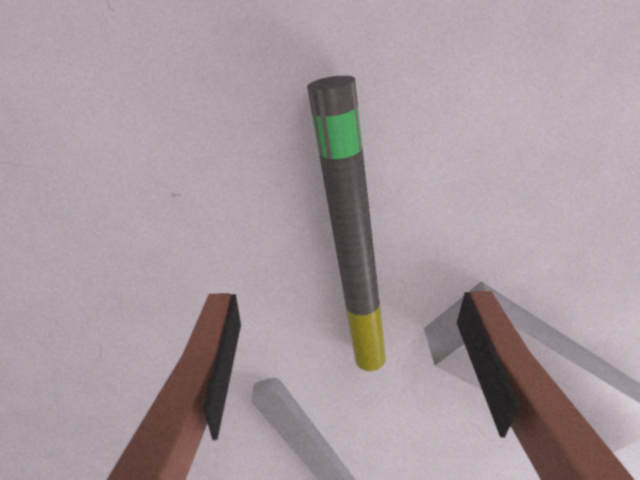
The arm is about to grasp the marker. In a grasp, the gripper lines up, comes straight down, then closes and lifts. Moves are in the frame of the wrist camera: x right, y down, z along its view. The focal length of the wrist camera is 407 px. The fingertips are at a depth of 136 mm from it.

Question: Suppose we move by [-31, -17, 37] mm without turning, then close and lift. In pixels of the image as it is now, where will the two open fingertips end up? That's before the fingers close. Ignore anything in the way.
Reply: [183, 254] and [357, 253]

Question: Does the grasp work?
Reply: No.

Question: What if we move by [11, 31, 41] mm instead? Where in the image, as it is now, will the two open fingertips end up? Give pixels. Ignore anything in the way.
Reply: [282, 364] and [452, 363]

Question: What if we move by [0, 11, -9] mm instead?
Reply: [233, 350] and [470, 348]

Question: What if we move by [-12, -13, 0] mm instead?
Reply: [202, 270] and [423, 268]

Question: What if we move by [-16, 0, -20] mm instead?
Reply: [170, 321] and [428, 318]

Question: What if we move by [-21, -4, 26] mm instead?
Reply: [199, 288] and [385, 286]

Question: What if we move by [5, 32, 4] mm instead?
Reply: [256, 398] and [470, 396]

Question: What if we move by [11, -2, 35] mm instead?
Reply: [282, 289] and [458, 288]
